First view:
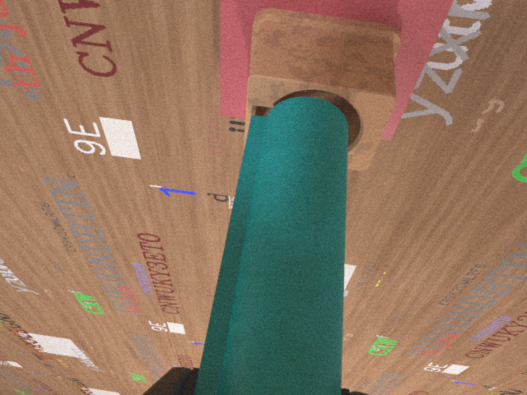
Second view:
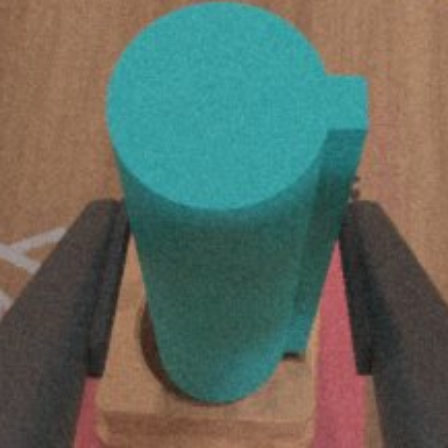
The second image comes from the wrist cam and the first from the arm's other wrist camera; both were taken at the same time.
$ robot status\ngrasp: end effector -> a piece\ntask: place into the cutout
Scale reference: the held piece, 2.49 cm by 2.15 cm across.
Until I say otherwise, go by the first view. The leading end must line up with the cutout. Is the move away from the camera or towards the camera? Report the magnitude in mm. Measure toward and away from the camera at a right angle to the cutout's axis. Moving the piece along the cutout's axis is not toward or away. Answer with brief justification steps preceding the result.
The first view: leading end at (305, 128), cutout at (313, 128)
The second view: leading end at (222, 335), cutout at (211, 327)
Let g be the gap along the axis, d the offset away from the first view's camera, and s the offset to the right in the first view
s ≈ -1.8 mm
In the first view it looks 0.2 mm out along the axis: 0.71 g + 0.7 d + 0.01 s = 0.2
In the second view it looks -1.5 mm out along the axis: 0.22 g + 0.97 d + 0.05 s = -1.5
Solving: g = 2.2 mm, d = -2.0 mm
So: Away, 2.0 mm
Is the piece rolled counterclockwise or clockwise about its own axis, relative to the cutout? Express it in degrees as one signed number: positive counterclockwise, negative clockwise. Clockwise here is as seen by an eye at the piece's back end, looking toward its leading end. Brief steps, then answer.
Across its leading end, its midline runs from (257, 123) to (354, 133)
Matched to the cutout, that would run from (258, 121) to (353, 135)
So it's rolled about 3° counterclockwise
So: 3
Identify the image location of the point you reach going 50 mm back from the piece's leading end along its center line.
(286, 314)
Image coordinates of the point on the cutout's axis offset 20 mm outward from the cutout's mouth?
(307, 188)
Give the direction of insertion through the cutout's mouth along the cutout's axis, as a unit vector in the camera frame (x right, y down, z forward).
[0.13, -0.80, 0.58]
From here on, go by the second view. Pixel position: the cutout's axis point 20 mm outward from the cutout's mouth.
(210, 297)
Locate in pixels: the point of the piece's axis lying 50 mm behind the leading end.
(221, 250)
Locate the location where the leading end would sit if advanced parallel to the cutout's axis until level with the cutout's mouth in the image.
(222, 338)
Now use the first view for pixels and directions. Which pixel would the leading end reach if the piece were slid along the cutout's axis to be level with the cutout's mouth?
(306, 122)
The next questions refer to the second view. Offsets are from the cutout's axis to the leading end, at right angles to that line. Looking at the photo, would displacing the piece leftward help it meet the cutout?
Yes
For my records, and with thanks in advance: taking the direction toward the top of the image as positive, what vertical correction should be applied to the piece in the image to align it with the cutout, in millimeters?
+1.9 mm
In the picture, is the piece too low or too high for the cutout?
It's too low in the picture.
